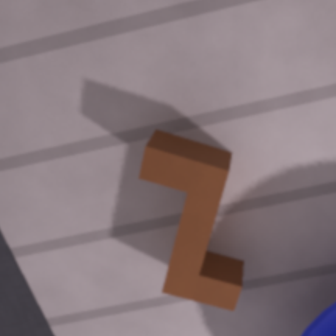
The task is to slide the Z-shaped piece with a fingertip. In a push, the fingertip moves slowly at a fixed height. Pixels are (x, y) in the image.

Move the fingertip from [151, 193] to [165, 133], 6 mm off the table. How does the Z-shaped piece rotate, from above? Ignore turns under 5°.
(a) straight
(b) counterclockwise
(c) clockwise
c
